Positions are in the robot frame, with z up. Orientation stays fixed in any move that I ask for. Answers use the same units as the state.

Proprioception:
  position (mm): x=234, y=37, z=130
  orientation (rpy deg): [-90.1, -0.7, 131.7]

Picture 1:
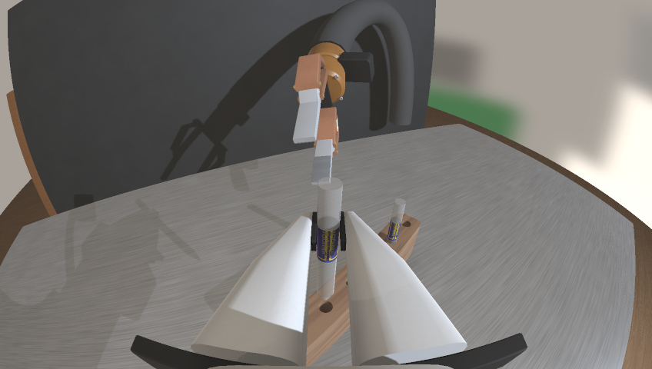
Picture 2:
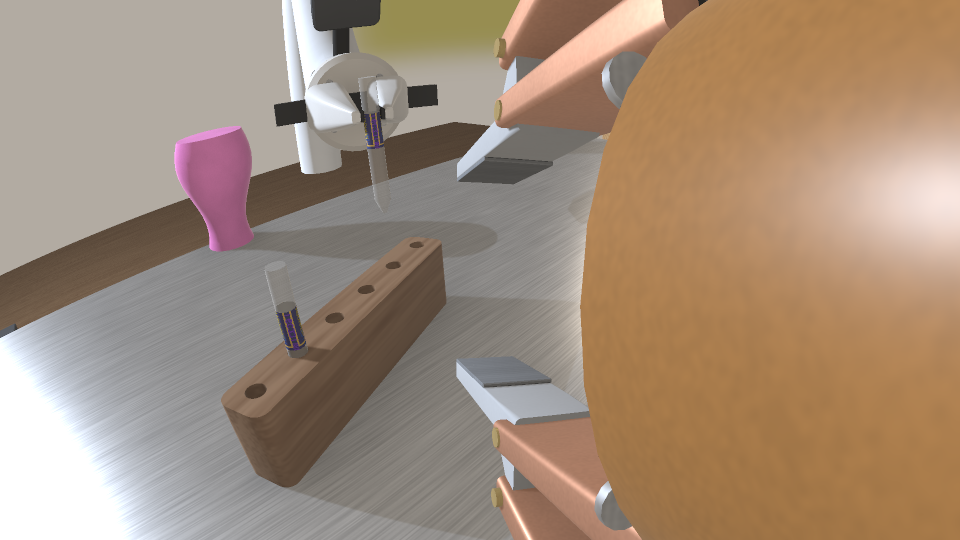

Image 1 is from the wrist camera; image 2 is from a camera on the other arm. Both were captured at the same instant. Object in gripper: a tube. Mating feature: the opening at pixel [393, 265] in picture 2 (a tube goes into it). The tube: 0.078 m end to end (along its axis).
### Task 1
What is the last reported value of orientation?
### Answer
[-90.1, -0.7, 131.7]
